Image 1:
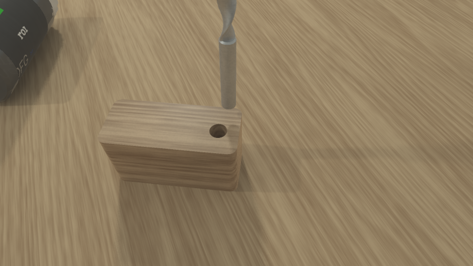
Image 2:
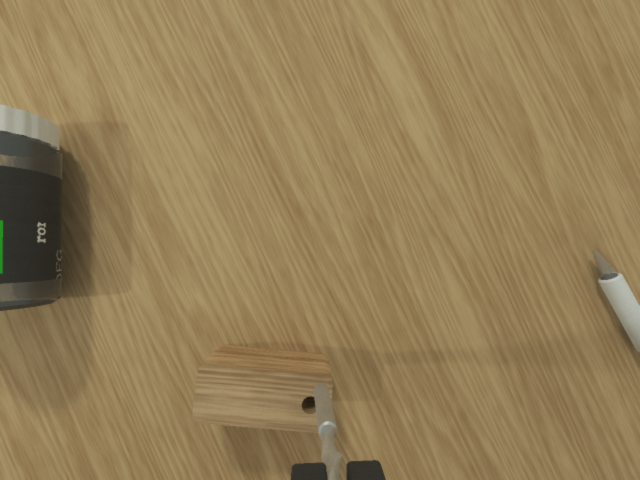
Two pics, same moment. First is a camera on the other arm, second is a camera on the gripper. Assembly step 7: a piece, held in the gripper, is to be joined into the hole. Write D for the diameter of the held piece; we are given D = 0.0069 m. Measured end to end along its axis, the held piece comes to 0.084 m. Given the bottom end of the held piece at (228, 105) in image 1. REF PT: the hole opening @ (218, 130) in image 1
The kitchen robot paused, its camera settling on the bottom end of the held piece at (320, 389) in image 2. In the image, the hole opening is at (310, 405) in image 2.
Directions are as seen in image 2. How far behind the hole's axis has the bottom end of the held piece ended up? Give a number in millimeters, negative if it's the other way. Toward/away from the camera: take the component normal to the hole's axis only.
-9.7

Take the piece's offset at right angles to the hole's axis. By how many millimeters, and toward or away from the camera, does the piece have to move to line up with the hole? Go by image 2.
9.7 mm away from the camera.

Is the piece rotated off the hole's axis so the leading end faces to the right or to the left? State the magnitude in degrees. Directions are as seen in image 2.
left, 1°

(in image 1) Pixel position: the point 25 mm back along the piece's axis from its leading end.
(227, 63)

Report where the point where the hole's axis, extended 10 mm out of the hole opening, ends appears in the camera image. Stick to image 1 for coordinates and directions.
(216, 117)

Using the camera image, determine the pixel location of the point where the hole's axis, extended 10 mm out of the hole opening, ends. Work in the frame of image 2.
(310, 415)

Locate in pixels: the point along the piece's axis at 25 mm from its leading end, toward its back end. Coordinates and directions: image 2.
(325, 415)

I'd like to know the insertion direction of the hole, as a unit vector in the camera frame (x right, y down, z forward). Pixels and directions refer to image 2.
[-0.04, 0.04, 1.00]

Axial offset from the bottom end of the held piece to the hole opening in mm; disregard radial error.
7.0 mm

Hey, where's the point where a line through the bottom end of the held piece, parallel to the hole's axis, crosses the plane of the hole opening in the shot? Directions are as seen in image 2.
(320, 384)

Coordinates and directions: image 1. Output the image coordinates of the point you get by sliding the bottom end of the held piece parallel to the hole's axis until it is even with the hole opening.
(229, 114)

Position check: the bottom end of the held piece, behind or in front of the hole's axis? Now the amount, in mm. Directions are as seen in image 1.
behind, 9.6 mm

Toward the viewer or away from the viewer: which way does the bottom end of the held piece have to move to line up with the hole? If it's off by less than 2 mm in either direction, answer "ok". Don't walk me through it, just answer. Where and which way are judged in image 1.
toward
